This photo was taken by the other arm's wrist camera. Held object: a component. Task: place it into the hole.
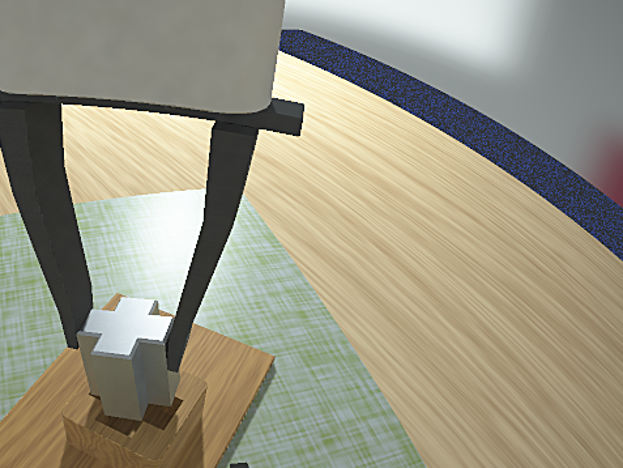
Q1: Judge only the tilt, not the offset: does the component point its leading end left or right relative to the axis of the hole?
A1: Right

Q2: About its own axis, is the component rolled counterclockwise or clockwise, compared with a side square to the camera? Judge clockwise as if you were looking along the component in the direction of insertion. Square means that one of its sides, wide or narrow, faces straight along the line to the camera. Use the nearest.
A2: Clockwise

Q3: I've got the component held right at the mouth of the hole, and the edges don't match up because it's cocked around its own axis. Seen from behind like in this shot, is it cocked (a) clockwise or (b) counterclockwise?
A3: b

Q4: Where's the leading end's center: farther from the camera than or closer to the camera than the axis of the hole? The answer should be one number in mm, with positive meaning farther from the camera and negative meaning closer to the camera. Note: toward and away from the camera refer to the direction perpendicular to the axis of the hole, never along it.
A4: 1.8

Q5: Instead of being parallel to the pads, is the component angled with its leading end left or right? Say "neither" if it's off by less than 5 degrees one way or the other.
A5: Right

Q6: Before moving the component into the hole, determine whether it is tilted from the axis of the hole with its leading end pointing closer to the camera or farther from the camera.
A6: Closer

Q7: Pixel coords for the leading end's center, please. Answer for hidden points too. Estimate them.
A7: x=136, y=388

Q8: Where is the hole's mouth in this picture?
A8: x=135, y=397

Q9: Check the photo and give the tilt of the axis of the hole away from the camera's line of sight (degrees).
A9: 37

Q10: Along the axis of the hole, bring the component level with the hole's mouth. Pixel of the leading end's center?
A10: x=136, y=394
